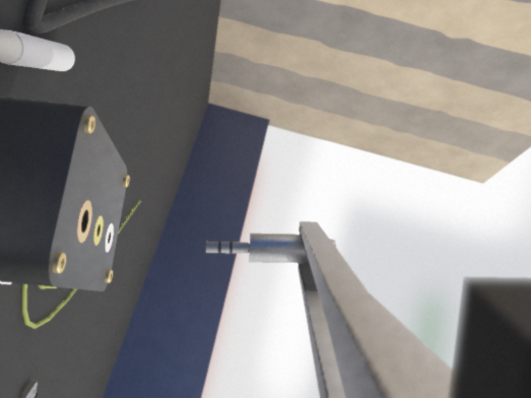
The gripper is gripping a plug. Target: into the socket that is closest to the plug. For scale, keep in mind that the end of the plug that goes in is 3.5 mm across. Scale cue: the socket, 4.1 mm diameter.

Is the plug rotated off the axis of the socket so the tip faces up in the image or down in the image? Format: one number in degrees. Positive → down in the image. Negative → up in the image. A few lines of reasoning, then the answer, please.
Tip at (204, 247)
30 mm back along its center line: (300, 248)
If it were straight, that would be at (299, 256)
The difference has a component of 8.1 px up in the image
At about 3.25 px/mm, that's 8.1 / 3.25 = 2.5 mm
Its tail end leans asin(2.5 / 30) = 5° that way, so its tip points down in the image
Final answer: 5
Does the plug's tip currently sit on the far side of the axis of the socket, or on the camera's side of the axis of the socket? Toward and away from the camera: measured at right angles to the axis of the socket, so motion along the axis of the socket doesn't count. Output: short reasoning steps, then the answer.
Tip at (204, 247), socket at (98, 230)
Gap along the axis ≈ 34.3 mm
Pushed straight in, it lands at (94, 235)
Its miss has a component of 3.2 px towards the camera
Scale that way ≈ 0.83 px/mm
Offset = 3.2 / 0.83 = 3.9 mm
Final answer: Camera's side
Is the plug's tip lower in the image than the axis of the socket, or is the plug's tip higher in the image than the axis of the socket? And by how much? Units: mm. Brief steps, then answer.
Tip at (204, 247), socket at (98, 230)
Gap along the axis ≈ 34.3 mm
Pushed straight in, it lands at (94, 235)
Its miss has a component of 5.9 px down in the image
Scale that way ≈ 3.25 px/mm
Offset = 5.9 / 3.25 = 1.8 mm
Final answer: Lower, 1.8 mm
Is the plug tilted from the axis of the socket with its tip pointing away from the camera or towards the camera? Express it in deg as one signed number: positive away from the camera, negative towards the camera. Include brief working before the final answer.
If it were straight, the plug would be seen about 89° from end-on
It's seen about 85° from end-on
Its tail end leans 89 - 85 = 4° towards the camera, so its tip points away from the camera
Final answer: 4
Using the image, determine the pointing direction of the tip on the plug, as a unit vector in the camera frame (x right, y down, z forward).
[-1.00, -0.01, 0.02]
